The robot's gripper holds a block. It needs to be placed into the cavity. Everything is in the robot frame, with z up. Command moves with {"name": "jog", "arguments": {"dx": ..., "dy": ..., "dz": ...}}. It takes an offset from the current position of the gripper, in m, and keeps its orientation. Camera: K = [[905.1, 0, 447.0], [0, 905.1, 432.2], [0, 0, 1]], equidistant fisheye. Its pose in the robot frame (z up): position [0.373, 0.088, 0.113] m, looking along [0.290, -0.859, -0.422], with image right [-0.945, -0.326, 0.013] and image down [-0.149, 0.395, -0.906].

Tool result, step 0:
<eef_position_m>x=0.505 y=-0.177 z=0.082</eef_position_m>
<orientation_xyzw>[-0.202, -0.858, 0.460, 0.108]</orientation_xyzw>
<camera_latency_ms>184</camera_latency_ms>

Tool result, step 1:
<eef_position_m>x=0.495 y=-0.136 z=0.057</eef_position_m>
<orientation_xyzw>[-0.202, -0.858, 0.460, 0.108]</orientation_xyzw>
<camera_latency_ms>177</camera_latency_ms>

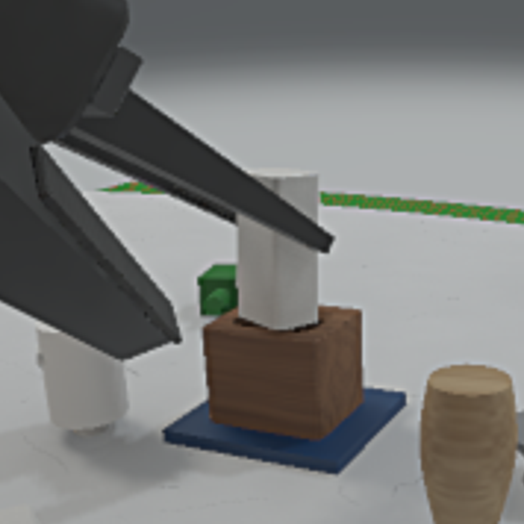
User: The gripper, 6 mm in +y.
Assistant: {"name": "jog", "arguments": {"dx": 0.000, "dy": 0.006, "dz": 0.000}}
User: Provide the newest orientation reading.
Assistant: [-0.202, -0.858, 0.460, 0.108]
